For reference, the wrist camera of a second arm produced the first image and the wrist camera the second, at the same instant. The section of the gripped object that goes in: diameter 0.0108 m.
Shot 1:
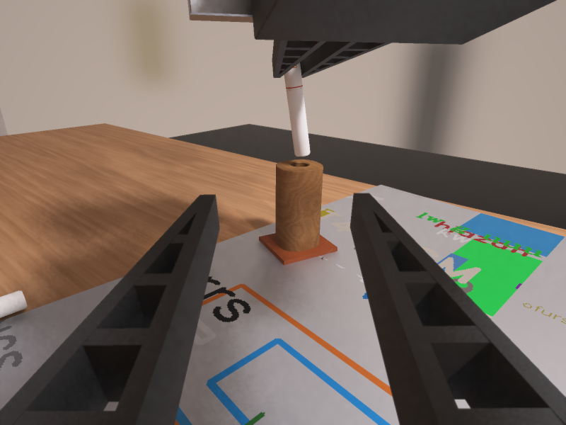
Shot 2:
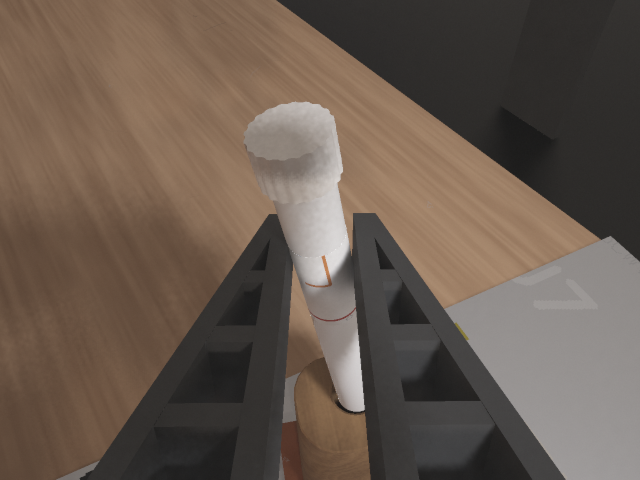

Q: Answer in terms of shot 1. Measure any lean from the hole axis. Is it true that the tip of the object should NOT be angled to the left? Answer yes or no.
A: no
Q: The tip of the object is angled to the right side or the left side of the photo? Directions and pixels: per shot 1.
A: It is angled to the right side.
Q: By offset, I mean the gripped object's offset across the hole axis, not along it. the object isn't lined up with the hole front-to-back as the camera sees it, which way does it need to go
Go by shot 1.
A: back, away from the camera
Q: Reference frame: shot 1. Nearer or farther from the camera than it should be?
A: nearer
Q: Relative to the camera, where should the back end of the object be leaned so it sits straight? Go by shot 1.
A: Away from the camera
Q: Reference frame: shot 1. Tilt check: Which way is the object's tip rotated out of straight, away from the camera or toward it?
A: The tip is rotated 3° away from the camera.
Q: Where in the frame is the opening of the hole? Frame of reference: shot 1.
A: (299, 164)
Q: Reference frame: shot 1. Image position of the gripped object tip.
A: (302, 154)
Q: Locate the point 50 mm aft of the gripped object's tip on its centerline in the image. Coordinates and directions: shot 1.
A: (293, 78)
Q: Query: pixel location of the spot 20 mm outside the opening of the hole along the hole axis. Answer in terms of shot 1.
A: (300, 135)
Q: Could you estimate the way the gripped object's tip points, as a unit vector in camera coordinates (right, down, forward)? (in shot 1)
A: [0.14, 0.90, 0.42]
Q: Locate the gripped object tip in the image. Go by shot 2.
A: (357, 393)
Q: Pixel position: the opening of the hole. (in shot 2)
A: (354, 390)
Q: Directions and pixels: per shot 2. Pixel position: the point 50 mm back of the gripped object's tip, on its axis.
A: (329, 284)
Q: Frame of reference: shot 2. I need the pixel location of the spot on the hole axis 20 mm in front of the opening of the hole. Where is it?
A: (357, 356)
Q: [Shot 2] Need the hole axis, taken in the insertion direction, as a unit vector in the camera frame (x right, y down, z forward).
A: [0.01, 0.65, 0.76]
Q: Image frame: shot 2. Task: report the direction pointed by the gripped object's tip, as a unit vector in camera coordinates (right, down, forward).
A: [0.17, 0.65, 0.74]
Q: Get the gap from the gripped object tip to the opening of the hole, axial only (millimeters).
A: 8.1 mm
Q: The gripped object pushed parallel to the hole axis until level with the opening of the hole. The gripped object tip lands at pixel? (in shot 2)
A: (356, 406)
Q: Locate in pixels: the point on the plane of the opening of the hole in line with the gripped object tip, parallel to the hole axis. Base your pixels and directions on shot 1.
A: (302, 165)
